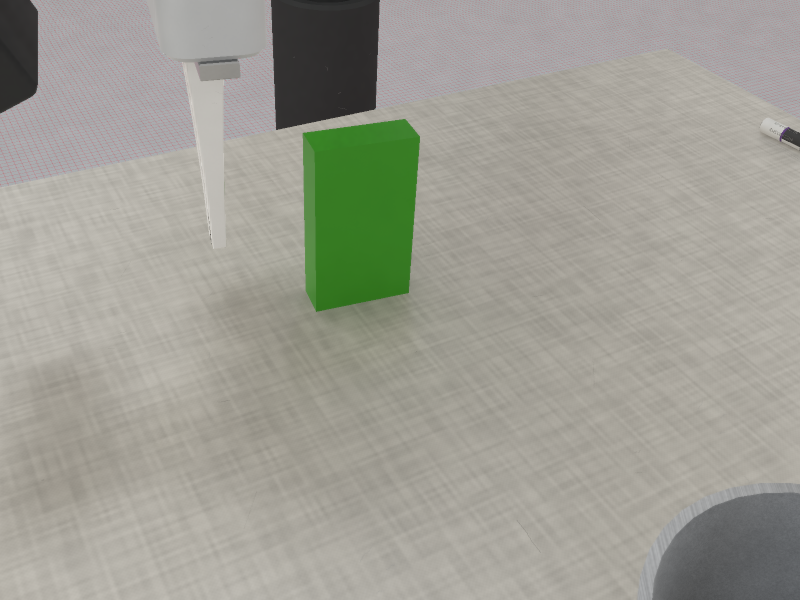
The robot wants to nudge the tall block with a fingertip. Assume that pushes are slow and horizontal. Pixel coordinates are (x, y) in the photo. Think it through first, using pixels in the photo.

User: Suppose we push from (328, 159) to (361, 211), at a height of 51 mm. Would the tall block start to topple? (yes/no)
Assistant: Center of mass: (359, 218)
The push is 51 mm up, and the edge of the base is 9 mm past the center of mass.
Tipping takes table friction over about 0.2, and most tables have more.
Answer: yes
